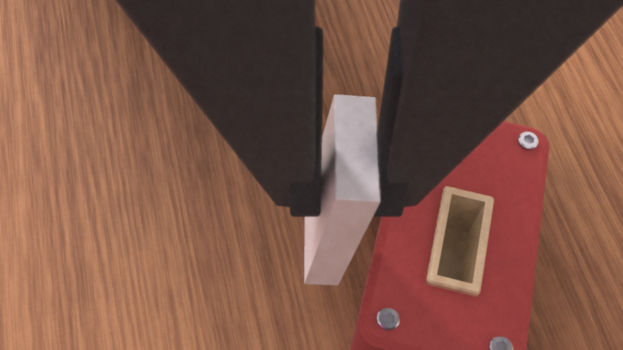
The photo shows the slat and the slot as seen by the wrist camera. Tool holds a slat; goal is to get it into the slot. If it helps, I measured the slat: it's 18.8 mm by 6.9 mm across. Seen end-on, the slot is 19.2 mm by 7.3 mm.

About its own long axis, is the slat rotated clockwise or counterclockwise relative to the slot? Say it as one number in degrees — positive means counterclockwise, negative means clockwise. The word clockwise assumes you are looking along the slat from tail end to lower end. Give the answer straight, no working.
14
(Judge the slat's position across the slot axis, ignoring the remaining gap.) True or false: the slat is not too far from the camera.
True
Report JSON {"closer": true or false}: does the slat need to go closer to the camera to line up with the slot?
{"closer": false}
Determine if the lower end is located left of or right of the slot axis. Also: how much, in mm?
left, 27.4 mm
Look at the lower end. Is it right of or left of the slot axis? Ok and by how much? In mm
left, 27.4 mm
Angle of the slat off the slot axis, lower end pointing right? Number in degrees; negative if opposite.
-6
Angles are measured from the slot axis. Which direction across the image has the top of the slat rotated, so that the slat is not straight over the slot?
Right
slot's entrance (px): (461, 237)
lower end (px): (320, 241)
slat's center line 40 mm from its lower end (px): (355, 148)
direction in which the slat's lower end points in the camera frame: [-0.13, 0.45, 0.89]
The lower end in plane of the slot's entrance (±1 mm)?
yes
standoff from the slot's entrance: 0.7 mm
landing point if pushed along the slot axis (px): (320, 242)
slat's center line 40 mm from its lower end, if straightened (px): (331, 141)
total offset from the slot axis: 29.6 mm
